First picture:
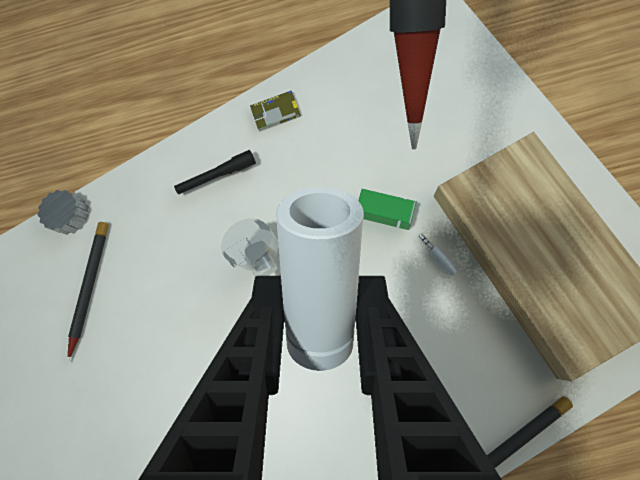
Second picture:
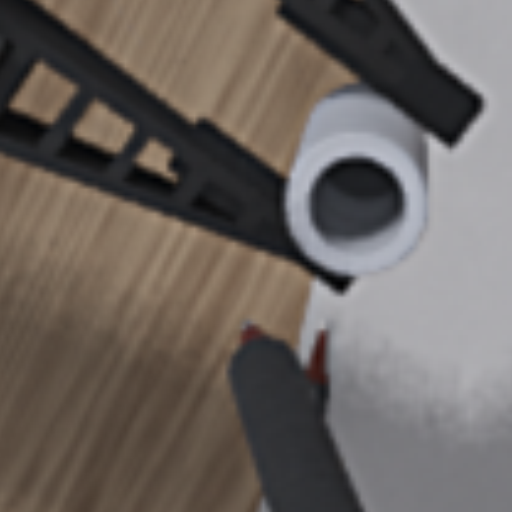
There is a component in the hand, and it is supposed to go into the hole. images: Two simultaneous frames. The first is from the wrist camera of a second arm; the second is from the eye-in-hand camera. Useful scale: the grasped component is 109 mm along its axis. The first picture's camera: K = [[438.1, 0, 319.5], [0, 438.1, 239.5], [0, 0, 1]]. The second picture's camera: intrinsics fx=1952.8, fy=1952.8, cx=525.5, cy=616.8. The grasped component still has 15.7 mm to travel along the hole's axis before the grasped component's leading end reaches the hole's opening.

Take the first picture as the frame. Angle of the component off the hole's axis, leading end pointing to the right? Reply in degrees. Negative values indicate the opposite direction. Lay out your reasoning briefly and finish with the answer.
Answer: Leading end at [414, 148]
20 mm back along its center line: [417, 21]
If it were straight, that would be at [432, 24]
The difference has a component of 14.0 px to the left
At about 6.83 px/mm, that's 14.0 / 6.83 = 2.0 mm
Its back end leans asin(2.0 / 20) = 6° that way, so its leading end points to the right
Answer: 6

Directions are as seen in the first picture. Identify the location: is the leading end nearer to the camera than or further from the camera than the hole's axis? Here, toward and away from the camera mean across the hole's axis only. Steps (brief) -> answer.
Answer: Leading end at [414, 148], hole at [319, 209]
Gap along the axis ≈ 15.7 mm
Pushed straight in, it lands at [403, 220]
Its miss has a component of 5.2 px nearer to the camera
Scale that way ≈ 2.95 px/mm
Offset = 5.2 / 2.95 = 1.8 mm
Answer: Nearer

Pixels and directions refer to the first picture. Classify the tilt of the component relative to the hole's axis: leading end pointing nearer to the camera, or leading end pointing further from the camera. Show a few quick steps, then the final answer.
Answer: If it were straight, the component would be seen about 63° from end-on
It's seen about 71° from end-on
Its back end leans 71 - 63 = 8° further from the camera, so its leading end points nearer to the camera
Answer: Nearer
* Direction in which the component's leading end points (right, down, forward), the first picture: [0.09, 0.86, 0.50]
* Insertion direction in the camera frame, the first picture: [0.00, 0.77, 0.64]
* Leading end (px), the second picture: [247, 323]
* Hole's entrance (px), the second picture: [357, 205]
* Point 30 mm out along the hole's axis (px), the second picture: [349, 260]
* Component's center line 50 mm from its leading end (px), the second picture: [300, 470]
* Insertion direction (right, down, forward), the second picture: [-0.05, -0.40, 0.92]
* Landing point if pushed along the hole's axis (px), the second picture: [257, 290]

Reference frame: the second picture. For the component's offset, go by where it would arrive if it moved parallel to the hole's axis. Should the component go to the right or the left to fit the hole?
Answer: It should go to the right.

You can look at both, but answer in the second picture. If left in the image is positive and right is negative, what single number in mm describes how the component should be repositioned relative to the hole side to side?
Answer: -13.1 mm
